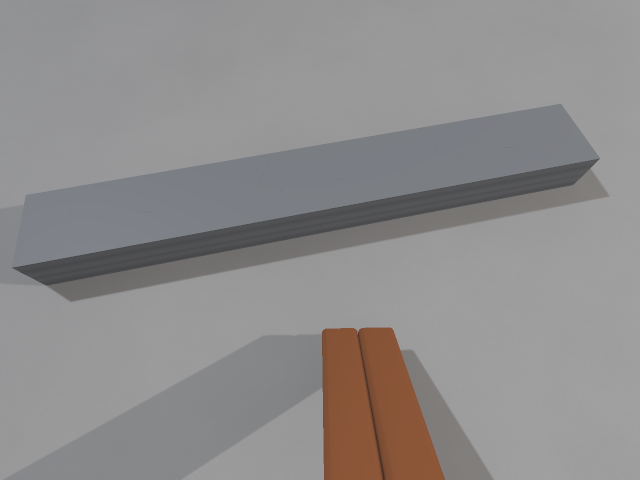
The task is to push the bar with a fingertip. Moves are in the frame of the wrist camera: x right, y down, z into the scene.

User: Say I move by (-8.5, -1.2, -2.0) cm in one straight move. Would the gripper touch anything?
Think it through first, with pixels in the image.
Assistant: Path of the gripper's tip: (357, 343) to (11, 316)
Height above the table: 0.8 cm to 3.2 cm
Nothing is in the way.
Answer: No.

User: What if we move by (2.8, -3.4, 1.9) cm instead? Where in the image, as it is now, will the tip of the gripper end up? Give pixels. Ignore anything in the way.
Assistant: (433, 230)
